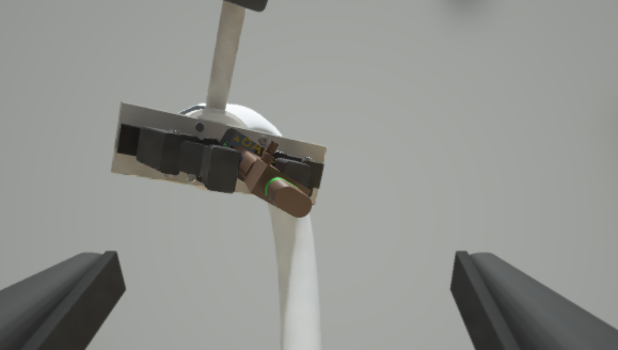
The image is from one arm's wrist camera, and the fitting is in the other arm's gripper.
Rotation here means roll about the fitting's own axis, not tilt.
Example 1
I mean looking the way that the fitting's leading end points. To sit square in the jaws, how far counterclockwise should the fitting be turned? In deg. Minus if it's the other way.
-19.9
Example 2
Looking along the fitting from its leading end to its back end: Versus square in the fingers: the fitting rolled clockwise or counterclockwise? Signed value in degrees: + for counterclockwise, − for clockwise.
-19.9
